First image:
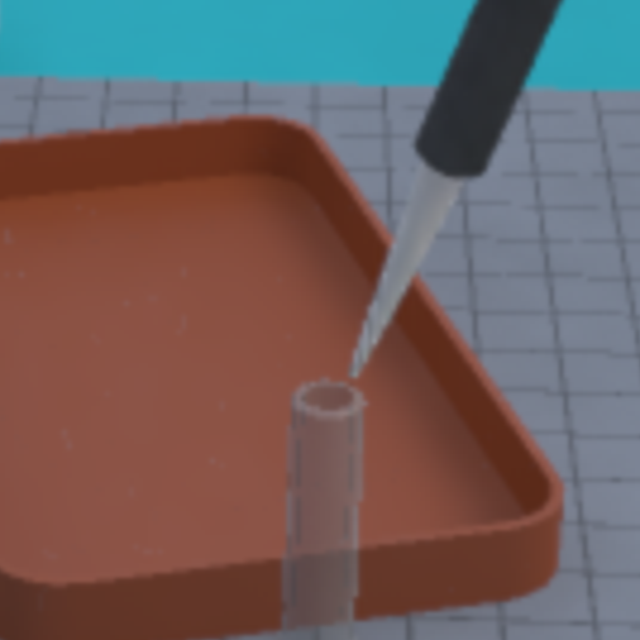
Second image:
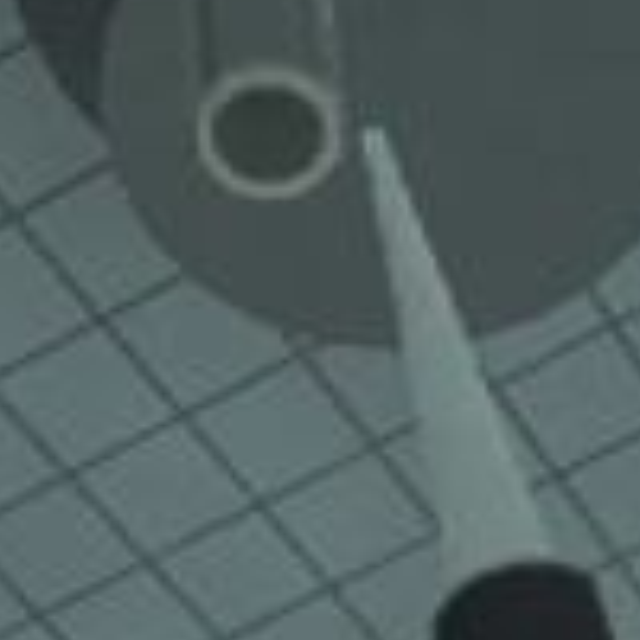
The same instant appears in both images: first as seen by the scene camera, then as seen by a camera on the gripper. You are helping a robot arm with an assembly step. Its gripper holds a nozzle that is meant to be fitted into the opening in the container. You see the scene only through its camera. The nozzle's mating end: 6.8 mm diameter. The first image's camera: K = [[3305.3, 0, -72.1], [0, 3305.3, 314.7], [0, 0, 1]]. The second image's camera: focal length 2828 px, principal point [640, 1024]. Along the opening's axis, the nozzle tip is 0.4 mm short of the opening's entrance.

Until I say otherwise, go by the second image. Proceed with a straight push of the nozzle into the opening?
Not yet. Swing the nozzle's back end 8 degrees left and 17 degrees towards the camera, pivoting on its leading end. Shift the nozzle 6.8 mm left and 0.6 mm towards the camera. Then slide it straight in.
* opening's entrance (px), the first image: [327, 397]
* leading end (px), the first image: [352, 375]
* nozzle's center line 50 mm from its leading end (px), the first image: [485, 76]
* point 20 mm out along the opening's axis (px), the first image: [333, 272]
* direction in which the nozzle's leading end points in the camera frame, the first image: [-0.30, 0.82, 0.49]
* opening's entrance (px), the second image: [267, 134]
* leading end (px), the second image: [372, 136]
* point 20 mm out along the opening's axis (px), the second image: [285, 324]
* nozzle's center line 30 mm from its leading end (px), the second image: [486, 516]
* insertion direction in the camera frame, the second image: [-0.14, -0.77, 0.62]
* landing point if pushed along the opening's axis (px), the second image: [372, 133]
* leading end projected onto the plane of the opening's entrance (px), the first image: [352, 377]
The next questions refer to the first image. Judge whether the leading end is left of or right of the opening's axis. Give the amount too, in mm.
right, 3.4 mm
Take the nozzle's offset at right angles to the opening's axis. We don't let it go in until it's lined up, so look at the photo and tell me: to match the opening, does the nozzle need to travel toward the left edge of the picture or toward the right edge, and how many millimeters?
Toward the left edge, 3.4 mm
